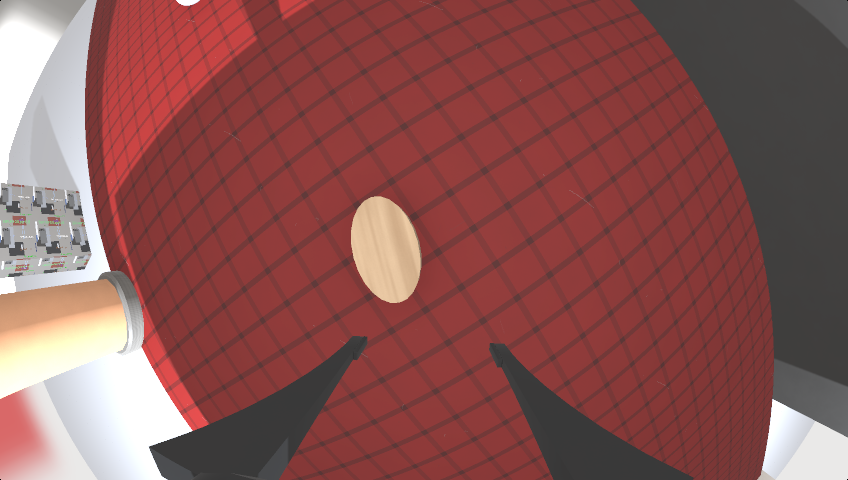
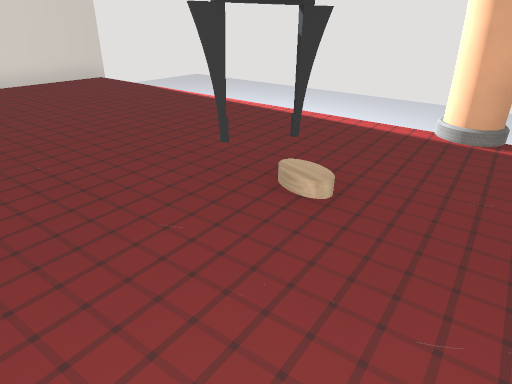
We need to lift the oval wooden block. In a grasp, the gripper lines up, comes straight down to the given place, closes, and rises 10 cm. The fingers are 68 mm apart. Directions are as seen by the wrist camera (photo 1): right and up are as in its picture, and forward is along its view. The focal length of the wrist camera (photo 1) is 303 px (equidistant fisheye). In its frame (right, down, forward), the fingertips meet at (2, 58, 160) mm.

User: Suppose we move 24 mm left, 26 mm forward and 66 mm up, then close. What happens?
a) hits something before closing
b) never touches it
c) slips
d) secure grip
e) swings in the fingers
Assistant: d

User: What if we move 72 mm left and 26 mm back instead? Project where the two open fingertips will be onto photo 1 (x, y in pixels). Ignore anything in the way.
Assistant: (233, 343) and (348, 364)

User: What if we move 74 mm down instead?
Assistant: (374, 443) and (480, 448)

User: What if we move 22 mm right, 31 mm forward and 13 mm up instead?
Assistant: (408, 306) and (511, 310)
